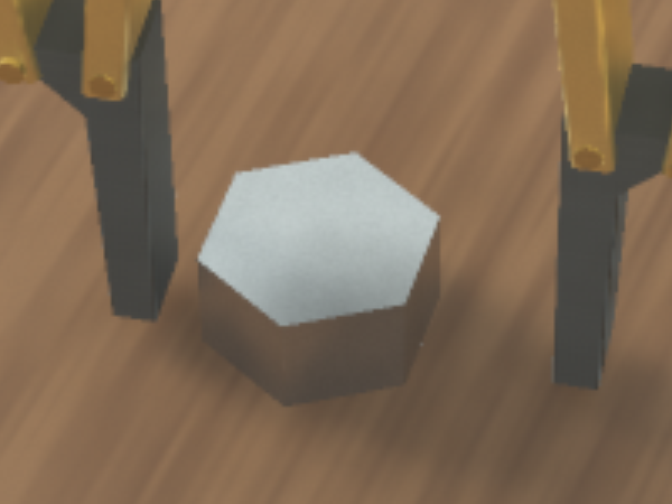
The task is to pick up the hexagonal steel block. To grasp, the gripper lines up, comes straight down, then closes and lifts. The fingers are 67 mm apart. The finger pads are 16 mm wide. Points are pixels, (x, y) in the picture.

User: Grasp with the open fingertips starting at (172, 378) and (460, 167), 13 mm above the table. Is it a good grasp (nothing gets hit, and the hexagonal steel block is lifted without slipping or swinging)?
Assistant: Yes
